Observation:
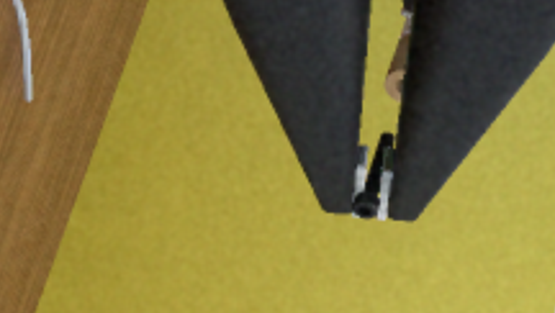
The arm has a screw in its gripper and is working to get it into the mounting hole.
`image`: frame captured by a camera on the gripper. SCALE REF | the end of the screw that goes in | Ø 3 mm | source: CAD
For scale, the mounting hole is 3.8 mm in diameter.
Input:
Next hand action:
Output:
It's lined up and straight, so guide it straight in.
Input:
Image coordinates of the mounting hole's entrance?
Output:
x=404, y=87
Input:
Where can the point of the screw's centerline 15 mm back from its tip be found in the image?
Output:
x=370, y=191
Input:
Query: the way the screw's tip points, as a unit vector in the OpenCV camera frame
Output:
[0.23, -0.72, 0.66]
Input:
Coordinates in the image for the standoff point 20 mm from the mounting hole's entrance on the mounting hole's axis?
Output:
x=384, y=152
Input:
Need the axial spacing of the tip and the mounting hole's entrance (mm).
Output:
16.0 mm
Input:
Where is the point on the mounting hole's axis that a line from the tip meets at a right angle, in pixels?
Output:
x=388, y=138
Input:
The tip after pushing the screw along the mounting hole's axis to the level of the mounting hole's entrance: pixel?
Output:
x=404, y=85
